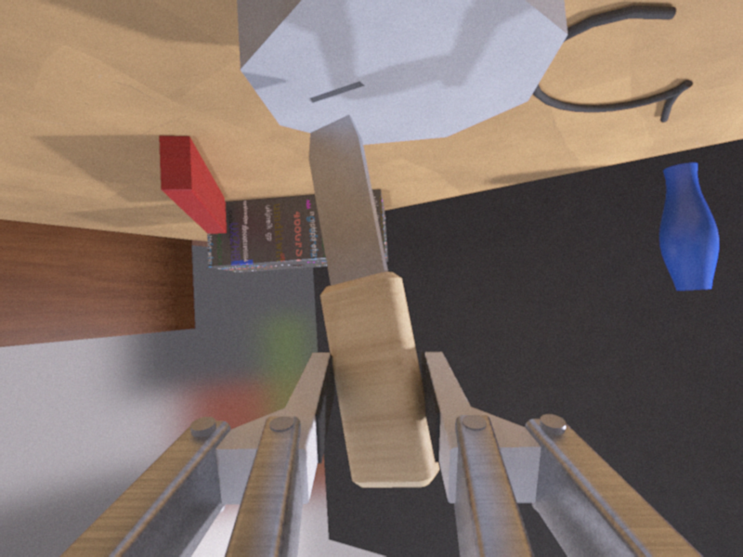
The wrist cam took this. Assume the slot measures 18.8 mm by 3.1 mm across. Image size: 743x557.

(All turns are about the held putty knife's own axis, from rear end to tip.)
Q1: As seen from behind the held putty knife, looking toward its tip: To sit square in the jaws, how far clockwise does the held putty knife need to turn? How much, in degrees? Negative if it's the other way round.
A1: 28
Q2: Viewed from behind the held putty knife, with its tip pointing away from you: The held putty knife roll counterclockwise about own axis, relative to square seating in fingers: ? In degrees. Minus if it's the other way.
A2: 28
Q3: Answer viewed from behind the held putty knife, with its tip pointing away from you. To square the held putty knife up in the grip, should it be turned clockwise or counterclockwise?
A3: Clockwise
